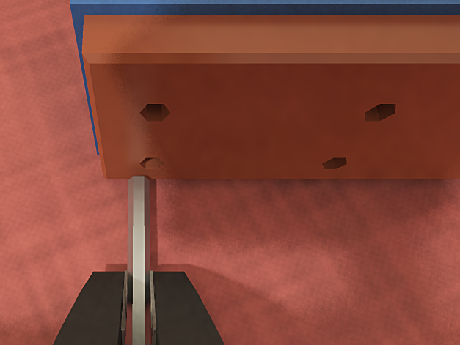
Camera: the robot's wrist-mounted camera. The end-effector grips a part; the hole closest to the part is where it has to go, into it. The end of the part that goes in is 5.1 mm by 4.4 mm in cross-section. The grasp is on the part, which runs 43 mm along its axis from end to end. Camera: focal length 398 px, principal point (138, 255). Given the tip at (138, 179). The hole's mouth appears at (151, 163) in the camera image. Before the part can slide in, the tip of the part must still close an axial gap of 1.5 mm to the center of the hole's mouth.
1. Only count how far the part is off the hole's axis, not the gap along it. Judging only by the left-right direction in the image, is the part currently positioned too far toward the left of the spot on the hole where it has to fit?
Yes
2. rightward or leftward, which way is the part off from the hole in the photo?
leftward
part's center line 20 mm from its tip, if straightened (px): (138, 259)
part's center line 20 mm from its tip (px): (138, 259)
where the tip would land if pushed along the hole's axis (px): (138, 173)
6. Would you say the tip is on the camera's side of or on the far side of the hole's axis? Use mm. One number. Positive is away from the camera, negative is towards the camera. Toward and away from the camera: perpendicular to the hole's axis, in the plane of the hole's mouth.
4.4
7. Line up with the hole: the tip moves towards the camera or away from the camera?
towards
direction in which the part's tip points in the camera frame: [0.00, -0.95, 0.30]
